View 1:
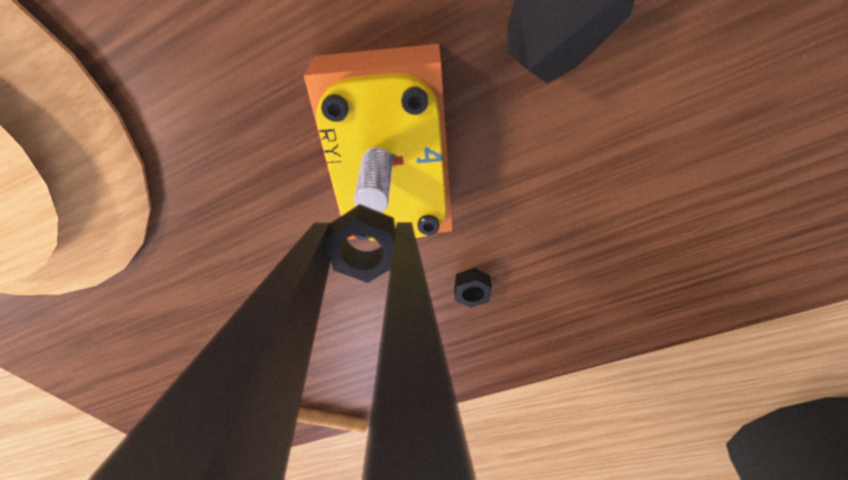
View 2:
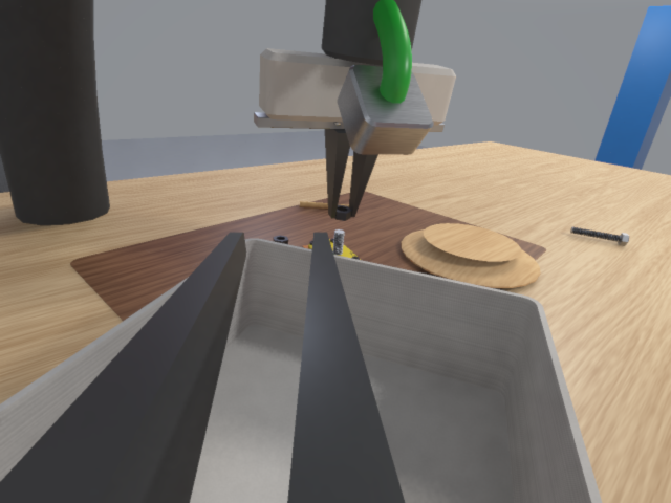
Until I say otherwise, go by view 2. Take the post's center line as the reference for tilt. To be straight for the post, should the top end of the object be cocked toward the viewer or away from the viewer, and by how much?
Away from the viewer, 7°

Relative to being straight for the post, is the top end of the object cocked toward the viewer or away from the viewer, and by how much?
Toward the viewer, 7°

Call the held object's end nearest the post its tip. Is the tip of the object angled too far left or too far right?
Too far left

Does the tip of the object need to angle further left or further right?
Further right

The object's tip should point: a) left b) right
b
